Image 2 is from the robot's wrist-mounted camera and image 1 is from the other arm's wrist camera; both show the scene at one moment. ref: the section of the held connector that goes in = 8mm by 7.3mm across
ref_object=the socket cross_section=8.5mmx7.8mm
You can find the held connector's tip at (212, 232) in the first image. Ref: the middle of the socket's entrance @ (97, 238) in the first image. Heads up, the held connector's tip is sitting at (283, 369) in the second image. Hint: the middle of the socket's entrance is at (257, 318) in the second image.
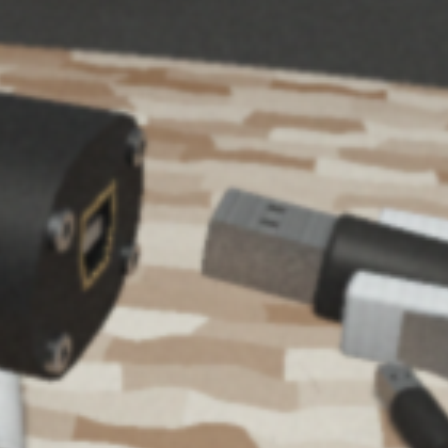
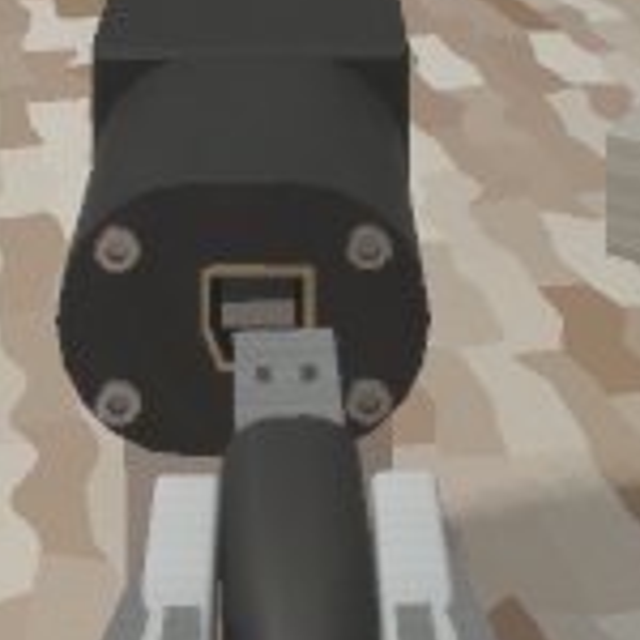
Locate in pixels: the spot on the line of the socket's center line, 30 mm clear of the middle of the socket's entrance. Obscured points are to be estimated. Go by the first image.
(381, 295)
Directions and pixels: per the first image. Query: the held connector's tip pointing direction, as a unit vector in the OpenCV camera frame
[-0.96, -0.27, 0.05]
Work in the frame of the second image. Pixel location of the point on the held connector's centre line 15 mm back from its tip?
(292, 504)
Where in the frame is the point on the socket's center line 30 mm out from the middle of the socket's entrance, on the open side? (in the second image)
(251, 543)
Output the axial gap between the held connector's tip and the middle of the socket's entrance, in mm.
11.7 mm
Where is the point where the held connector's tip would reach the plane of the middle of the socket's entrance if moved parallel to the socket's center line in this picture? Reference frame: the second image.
(283, 296)
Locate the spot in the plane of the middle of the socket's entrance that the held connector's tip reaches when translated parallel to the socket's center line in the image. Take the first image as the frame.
(105, 212)
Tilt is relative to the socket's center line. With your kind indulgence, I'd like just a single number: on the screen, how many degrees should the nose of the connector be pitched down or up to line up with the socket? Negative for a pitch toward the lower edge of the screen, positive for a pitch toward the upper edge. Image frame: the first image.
-4°
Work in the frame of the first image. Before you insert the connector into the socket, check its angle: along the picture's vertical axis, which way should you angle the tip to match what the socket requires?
Down
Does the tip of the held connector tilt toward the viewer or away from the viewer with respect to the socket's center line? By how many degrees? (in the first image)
toward, 5°
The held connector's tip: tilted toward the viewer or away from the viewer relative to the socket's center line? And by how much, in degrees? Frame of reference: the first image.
toward, 5°
